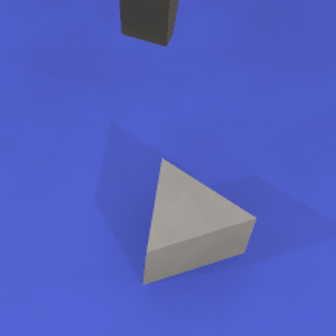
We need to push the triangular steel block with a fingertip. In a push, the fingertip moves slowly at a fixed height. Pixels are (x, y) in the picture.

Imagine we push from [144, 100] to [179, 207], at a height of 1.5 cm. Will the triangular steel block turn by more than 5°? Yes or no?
Yes
